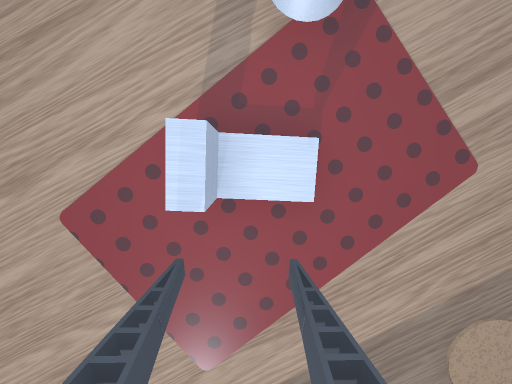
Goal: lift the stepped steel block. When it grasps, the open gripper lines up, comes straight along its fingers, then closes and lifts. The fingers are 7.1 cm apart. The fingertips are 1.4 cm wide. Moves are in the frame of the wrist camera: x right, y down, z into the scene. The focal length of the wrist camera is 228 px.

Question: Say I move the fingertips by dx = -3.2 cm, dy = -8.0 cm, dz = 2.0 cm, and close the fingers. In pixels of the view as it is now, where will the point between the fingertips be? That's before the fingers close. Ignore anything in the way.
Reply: (197, 154)

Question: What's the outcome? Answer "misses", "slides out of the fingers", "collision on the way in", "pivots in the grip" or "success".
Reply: success

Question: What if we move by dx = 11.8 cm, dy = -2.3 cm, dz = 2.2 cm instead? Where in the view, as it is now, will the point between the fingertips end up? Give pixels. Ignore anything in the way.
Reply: (391, 228)

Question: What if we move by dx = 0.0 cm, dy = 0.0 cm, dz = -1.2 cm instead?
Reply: (235, 273)
